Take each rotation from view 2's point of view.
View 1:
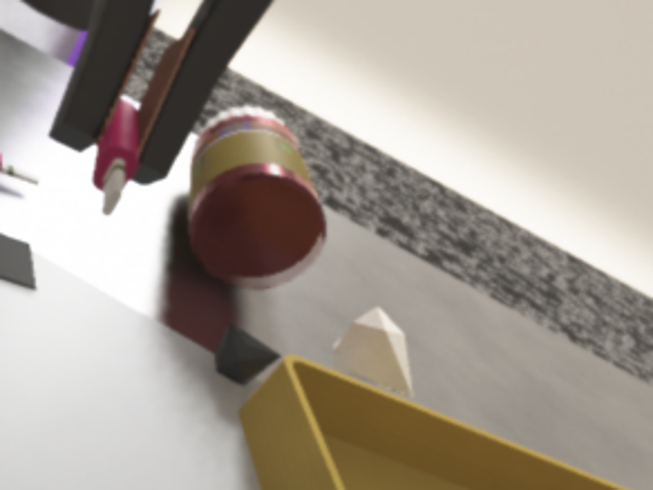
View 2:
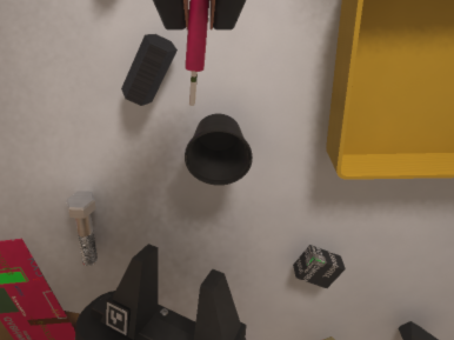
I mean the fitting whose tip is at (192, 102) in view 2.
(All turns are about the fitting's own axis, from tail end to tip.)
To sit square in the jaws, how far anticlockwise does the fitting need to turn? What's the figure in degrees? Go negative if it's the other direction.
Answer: +4
